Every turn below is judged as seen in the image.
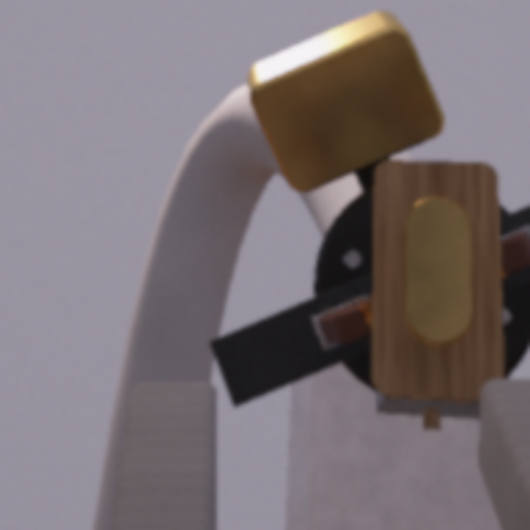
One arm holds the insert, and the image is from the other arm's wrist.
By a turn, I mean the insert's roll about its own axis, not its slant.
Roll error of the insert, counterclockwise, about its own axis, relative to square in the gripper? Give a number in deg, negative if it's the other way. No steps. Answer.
-24
